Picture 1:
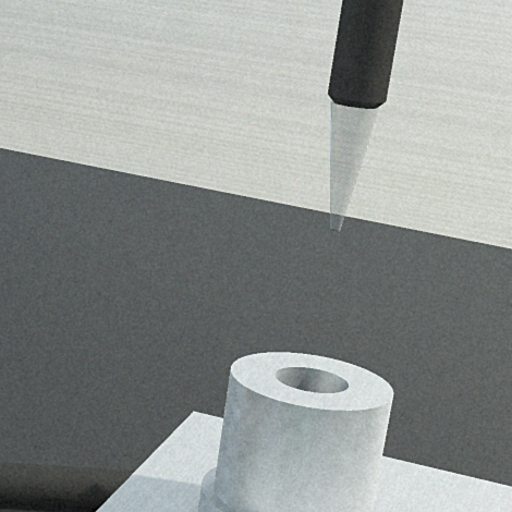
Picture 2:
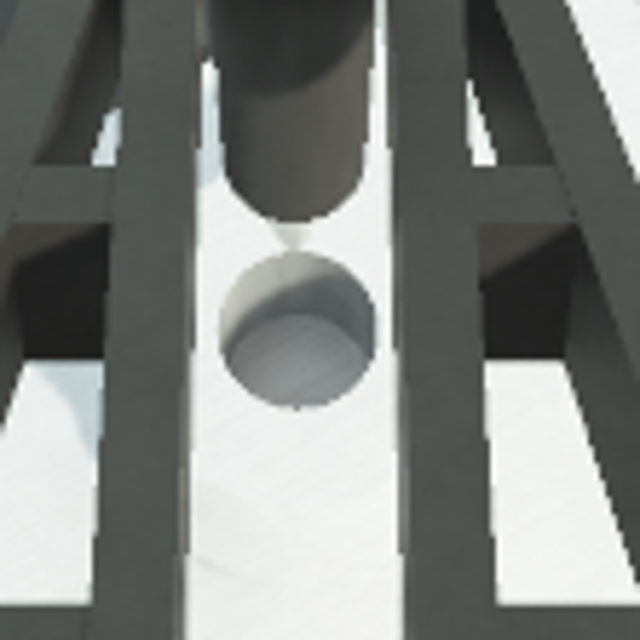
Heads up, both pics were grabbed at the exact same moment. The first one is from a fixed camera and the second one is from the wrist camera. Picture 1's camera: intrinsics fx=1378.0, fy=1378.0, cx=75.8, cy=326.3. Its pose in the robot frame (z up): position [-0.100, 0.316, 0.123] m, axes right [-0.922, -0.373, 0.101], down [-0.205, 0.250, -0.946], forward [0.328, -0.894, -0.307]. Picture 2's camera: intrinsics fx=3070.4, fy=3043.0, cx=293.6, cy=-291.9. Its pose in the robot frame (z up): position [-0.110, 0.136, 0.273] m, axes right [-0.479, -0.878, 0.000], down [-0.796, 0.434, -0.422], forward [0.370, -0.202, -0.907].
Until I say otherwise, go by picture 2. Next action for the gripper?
It's lined up and straight, so slide it straight in.
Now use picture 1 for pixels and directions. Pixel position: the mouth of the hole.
[311, 379]
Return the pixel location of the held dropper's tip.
[334, 230]
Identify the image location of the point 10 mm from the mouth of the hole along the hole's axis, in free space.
[321, 319]
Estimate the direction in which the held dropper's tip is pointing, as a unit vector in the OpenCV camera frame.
[-0.10, 0.95, 0.31]
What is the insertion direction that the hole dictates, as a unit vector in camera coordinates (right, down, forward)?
[-0.10, 0.95, 0.31]
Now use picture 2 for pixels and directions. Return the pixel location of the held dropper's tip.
[294, 241]
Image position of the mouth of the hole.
[297, 329]
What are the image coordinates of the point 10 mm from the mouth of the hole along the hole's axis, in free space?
[298, 296]
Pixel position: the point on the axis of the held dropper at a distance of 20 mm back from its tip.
[294, 154]
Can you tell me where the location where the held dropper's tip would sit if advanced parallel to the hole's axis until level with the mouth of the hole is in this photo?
[294, 329]
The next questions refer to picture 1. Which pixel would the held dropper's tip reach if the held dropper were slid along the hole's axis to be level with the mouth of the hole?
[310, 380]
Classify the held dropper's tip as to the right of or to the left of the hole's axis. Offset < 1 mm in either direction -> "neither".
neither
